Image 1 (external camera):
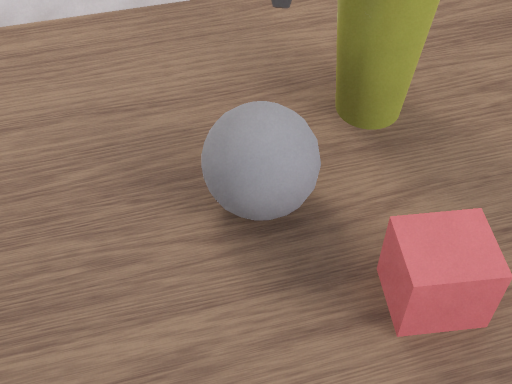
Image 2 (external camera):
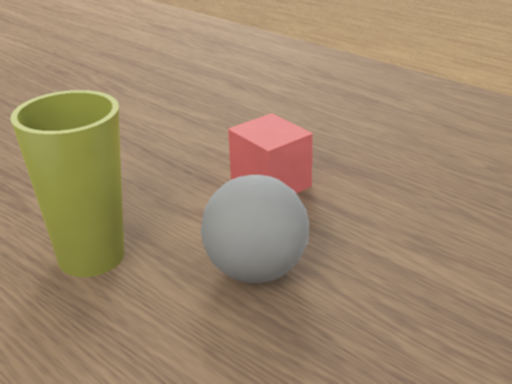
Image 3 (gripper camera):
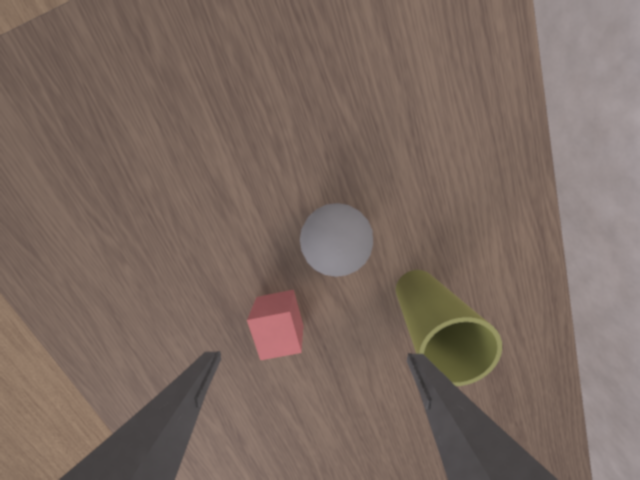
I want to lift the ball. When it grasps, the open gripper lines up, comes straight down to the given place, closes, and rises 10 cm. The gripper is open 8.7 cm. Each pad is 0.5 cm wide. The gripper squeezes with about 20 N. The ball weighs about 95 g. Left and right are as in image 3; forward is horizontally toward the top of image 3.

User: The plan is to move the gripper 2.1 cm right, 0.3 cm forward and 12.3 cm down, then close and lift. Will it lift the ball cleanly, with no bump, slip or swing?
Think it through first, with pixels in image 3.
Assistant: Open fingertips: [289, 254] and [390, 256]
Their height above the table: 5.5 cm
Way in: clear.
The fingers overlap it by 1.2 cm from their tips.
They meet a corner or a slope.
That's too steep for friction to hold.
Answer: No

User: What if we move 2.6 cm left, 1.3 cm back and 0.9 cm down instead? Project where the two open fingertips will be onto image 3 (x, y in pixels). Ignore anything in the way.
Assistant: [178, 364] and [349, 366]

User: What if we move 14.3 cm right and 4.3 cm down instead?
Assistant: [479, 306] and [620, 307]

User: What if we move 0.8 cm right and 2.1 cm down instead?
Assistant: [248, 328] and [409, 329]

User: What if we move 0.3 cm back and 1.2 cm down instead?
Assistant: [229, 343] and [399, 345]

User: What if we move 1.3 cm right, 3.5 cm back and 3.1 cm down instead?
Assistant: [264, 367] and [408, 369]

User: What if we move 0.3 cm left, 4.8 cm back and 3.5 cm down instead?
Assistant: [241, 380] and [378, 382]

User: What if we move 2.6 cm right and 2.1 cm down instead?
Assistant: [281, 328] and [442, 330]

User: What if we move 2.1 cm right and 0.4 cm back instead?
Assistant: [265, 362] and [449, 364]
